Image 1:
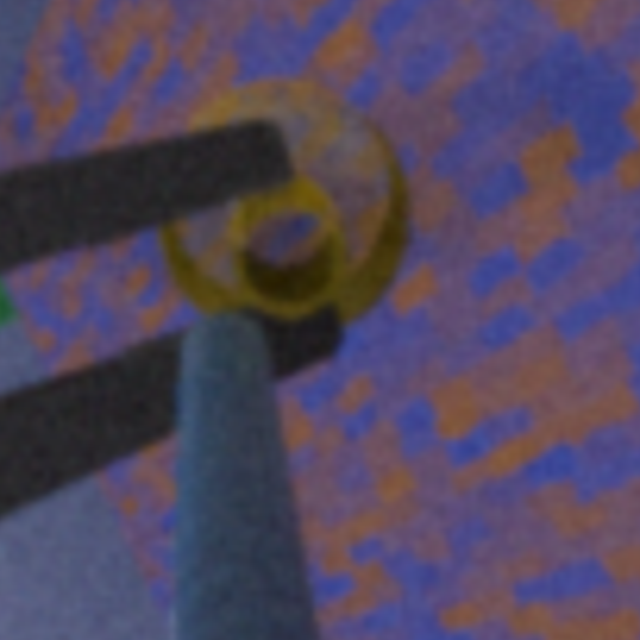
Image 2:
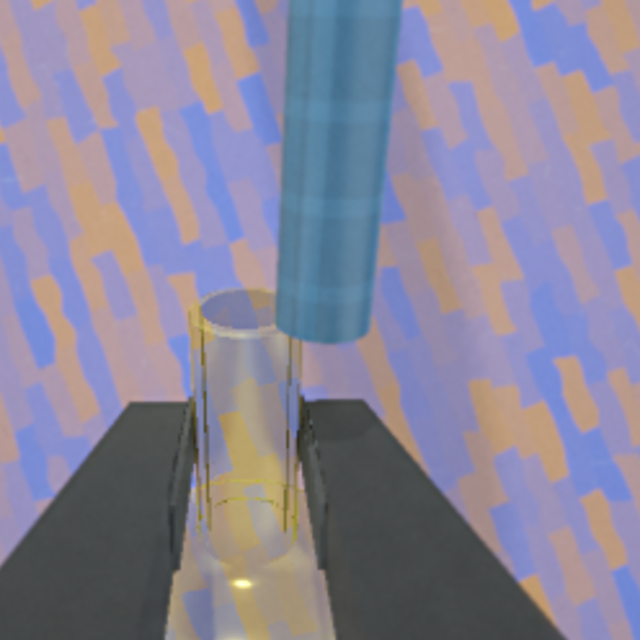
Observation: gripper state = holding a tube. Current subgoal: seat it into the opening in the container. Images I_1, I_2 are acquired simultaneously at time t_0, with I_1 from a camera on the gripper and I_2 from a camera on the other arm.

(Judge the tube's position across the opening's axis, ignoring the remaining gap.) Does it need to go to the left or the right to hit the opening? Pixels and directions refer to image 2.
left
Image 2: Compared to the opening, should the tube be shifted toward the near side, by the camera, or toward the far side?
Toward the far side, 9.0 mm.
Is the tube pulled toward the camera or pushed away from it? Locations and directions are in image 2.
pulled
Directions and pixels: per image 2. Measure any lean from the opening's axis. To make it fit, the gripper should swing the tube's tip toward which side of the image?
Right
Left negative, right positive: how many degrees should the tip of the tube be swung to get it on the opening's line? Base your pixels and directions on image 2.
2°
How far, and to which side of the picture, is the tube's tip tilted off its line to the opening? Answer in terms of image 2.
2° to the left
